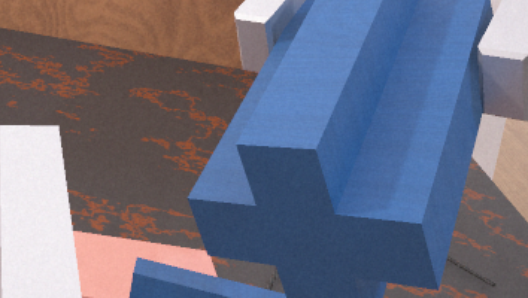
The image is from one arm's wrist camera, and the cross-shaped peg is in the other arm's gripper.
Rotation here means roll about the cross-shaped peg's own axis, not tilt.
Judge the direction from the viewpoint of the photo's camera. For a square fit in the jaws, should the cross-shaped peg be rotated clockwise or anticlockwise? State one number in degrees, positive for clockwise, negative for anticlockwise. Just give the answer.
+7

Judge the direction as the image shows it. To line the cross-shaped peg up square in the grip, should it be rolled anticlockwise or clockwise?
Clockwise
